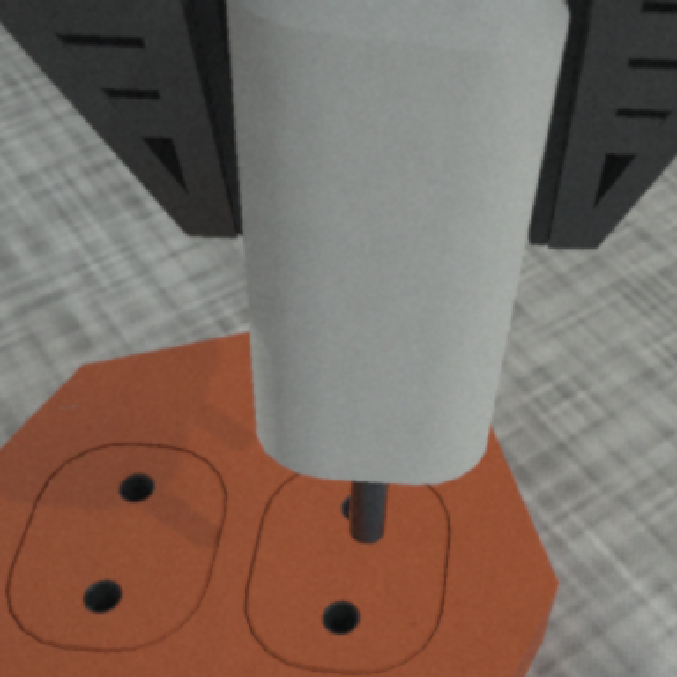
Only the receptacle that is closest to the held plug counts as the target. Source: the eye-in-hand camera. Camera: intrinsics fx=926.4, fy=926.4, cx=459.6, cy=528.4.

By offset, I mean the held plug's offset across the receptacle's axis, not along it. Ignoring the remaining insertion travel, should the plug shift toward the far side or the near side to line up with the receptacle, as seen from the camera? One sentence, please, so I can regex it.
It should shift toward the far side.
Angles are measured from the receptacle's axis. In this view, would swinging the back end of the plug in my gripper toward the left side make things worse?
No
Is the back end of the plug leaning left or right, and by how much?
Right, 5.1°
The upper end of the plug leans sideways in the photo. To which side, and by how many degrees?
Right, 5.1°
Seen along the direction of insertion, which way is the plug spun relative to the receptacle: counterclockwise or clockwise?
It's spun counterclockwise.
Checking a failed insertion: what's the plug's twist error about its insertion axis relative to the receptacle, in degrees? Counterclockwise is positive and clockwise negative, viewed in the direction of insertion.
4.7°
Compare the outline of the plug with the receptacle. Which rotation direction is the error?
Counterclockwise
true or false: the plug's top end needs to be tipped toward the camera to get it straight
true
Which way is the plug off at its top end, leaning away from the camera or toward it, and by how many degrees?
Away from the camera, 7.8°
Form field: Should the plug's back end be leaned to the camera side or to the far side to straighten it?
The back end should be leaned 7.8° to the camera side.
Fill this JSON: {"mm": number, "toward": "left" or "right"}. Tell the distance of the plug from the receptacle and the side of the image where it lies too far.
{"mm": 3.7, "toward": "right"}
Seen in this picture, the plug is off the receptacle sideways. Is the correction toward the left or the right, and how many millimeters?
Toward the left, 3.7 mm
